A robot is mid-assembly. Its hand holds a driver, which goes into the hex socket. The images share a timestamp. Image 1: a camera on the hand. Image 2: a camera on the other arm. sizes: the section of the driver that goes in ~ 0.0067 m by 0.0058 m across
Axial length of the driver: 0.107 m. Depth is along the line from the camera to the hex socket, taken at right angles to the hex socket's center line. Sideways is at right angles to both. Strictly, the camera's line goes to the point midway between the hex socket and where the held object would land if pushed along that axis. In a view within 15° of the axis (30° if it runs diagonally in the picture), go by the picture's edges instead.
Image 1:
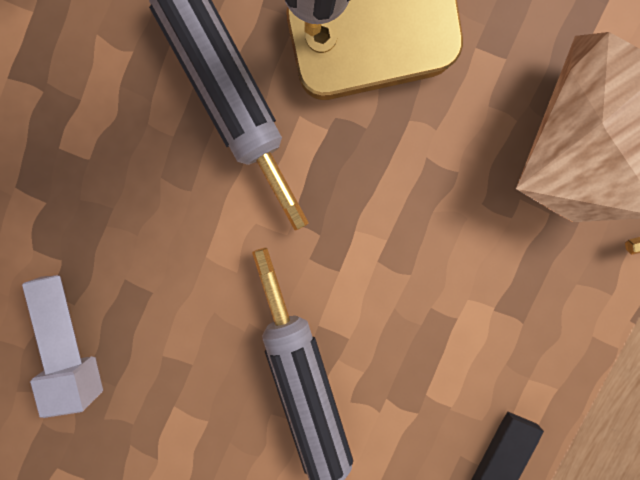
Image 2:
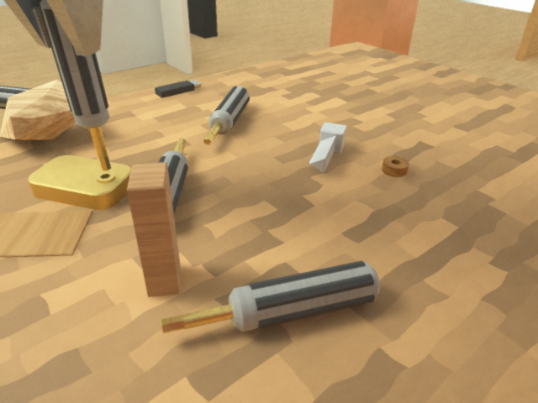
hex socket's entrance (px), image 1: (321, 34)
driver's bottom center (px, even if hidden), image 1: (312, 27)
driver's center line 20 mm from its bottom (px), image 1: (314, 7)
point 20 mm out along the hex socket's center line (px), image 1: (321, 17)
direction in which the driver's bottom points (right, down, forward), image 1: [-0.05, -0.13, 0.99]
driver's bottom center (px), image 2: (106, 169)
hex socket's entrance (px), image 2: (105, 176)
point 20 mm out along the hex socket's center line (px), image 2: (99, 150)
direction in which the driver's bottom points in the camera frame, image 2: [0.04, 0.83, 0.55]
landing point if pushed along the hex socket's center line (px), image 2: (108, 177)
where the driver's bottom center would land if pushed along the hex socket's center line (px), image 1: (312, 33)

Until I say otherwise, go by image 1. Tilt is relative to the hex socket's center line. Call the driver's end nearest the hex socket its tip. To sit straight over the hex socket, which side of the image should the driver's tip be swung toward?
Right

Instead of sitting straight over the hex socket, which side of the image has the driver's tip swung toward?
Left

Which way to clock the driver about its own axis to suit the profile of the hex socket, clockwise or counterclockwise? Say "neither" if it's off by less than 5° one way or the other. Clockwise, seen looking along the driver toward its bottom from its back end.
counterclockwise

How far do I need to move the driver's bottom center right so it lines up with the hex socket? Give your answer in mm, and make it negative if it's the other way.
3.4

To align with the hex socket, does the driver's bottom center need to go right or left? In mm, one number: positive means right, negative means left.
3.4

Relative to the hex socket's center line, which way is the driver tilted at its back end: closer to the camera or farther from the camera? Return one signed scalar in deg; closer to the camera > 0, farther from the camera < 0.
-1

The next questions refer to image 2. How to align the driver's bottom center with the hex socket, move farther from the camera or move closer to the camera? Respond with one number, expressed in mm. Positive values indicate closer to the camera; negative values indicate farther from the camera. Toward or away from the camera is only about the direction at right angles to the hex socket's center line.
-3.0

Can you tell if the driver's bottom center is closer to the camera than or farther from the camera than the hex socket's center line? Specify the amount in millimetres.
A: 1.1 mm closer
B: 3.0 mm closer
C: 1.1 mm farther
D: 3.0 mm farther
B
